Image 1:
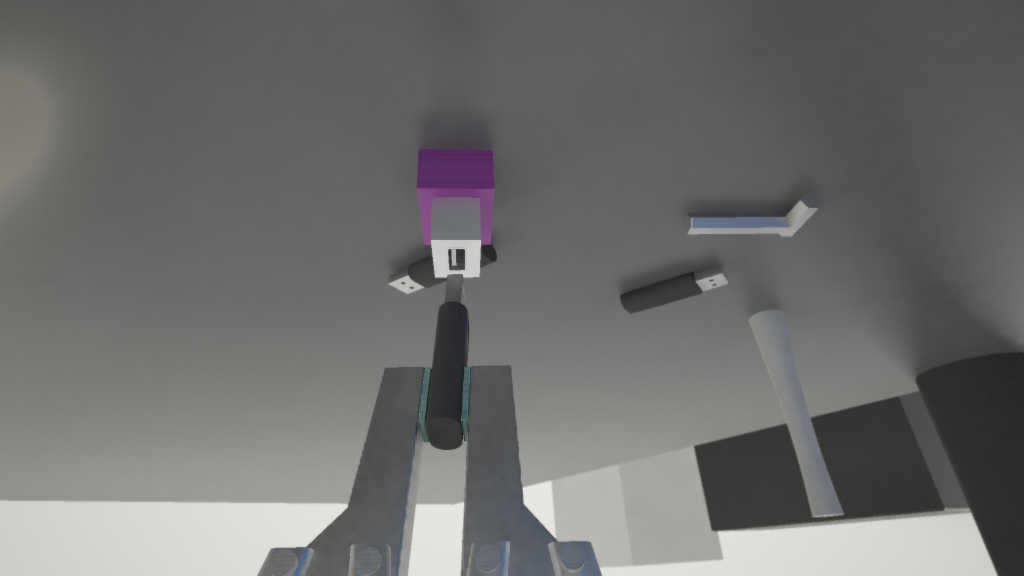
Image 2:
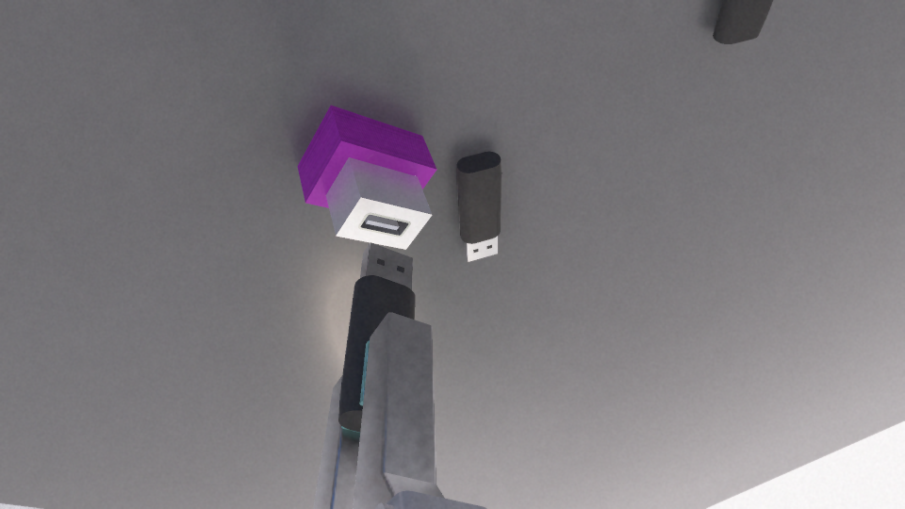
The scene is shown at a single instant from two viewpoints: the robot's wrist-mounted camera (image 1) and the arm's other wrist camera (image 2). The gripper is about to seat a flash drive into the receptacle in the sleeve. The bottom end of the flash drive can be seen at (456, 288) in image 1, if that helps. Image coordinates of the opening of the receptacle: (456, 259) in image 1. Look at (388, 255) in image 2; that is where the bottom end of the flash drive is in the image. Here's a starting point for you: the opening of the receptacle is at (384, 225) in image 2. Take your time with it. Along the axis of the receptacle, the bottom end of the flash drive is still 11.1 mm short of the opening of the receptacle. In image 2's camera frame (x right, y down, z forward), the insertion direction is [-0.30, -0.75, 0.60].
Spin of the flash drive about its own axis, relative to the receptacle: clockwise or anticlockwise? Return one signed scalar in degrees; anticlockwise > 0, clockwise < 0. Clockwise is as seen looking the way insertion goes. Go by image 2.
4
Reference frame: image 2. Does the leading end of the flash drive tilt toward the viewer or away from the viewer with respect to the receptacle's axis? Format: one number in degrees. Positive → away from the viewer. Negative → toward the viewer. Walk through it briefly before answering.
Leading end at (388, 255)
10 mm back along its center line: (385, 284)
If it were straight, that would be at (397, 286)
The difference has a component of 3.7 px toward the viewer
At about 2.42 px/mm, that's 3.7 / 2.42 = 1.5 mm
Its back end leans asin(1.5 / 10) = 9° that way, so its leading end points away from the viewer
=> 9
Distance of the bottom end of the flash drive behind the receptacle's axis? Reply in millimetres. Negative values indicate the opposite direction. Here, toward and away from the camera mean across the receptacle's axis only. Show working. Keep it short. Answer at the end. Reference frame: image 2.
Image 2: leading end at (388, 255), receptacle at (384, 225)
Image 1: leading end at (456, 288), receptacle at (456, 259)
Let g be the gap along the axis, d the offset away from image 2's camera, and s the offset to the right in image 2
s ≈ -1.5 mm
In image 2 it looks 7.4 mm out along the axis: 0.75 g + 0.66 d = 7.4
In image 1 it looks 0.0 mm across the axis (right is positive): -0.75 d + 0.66 s = 0.0
Solving: g = 11.0 mm, d = -1.3 mm
=> -1.3
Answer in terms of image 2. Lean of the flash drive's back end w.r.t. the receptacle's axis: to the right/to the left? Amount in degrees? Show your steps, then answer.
Leading end at (388, 255)
10 mm back along its center line: (385, 284)
If it were straight, that would be at (397, 286)
The difference has a component of 10.9 px to the left
At about 4.17 px/mm, that's 10.9 / 4.17 = 2.6 mm
Its back end leans asin(2.6 / 10) = 15° that way, so its leading end points to the right
=> Left, 15°
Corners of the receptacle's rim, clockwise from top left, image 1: (447, 248), (464, 248), (465, 270), (449, 270)
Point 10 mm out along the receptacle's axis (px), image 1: (456, 288)
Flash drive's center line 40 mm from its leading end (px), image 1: (447, 406)
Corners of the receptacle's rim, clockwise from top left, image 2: (368, 214), (409, 223), (400, 235), (359, 227)
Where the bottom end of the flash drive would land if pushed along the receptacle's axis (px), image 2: (378, 223)
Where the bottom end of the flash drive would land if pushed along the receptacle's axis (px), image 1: (456, 256)
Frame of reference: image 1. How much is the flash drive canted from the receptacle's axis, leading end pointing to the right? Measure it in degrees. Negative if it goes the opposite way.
3
